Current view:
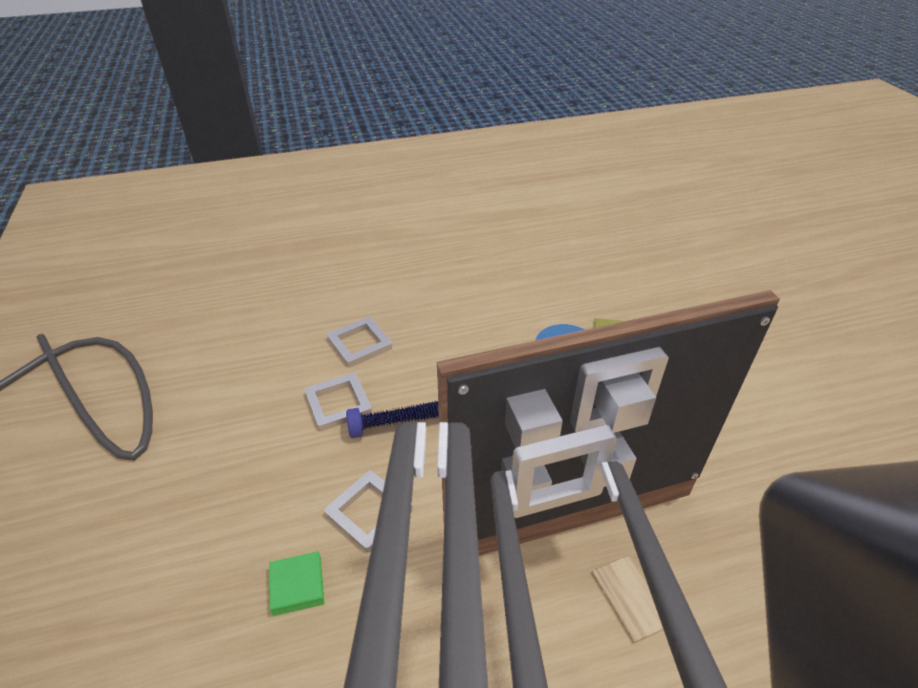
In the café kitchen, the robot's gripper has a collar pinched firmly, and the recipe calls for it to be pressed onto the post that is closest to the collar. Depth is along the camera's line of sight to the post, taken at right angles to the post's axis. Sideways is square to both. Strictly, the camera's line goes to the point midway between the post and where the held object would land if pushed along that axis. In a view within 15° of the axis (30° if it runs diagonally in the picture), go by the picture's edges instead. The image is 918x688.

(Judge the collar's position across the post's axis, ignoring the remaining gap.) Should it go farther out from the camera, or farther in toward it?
Farther out from the camera, 2.5 mm.
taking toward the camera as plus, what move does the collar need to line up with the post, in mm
-2.5 mm
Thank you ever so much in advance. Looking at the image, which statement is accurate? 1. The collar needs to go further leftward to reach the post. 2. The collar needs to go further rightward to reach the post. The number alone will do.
1
